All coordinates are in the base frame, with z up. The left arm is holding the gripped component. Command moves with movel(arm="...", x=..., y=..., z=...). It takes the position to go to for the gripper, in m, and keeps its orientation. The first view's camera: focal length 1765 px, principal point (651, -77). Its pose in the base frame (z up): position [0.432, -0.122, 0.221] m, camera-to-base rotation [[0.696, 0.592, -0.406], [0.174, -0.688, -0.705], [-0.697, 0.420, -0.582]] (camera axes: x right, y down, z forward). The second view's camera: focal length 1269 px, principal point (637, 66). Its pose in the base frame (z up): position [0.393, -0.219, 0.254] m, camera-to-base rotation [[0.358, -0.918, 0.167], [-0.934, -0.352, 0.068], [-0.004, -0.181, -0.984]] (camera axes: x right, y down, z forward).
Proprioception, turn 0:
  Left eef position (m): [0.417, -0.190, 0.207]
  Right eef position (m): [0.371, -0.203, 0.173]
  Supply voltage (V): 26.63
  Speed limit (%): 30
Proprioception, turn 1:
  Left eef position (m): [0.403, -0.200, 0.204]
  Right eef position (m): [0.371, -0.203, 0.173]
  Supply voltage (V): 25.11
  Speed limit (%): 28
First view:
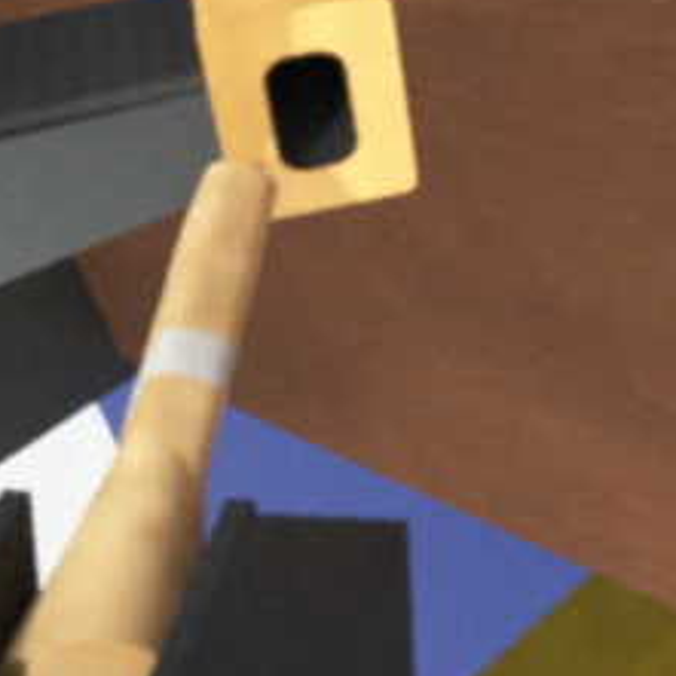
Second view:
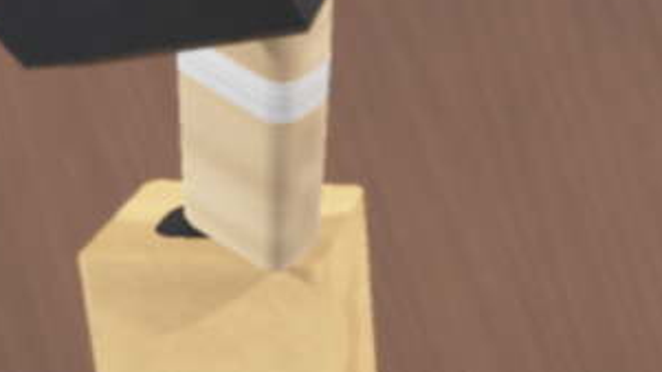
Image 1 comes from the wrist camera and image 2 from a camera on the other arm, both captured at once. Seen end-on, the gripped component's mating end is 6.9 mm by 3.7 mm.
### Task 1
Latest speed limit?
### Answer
28%
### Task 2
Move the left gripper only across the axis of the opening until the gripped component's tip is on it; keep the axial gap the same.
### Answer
movel(arm="left", x=0.404, y=-0.196, z=0.200)
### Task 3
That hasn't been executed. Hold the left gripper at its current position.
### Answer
movel(arm="left", x=0.403, y=-0.200, z=0.204)
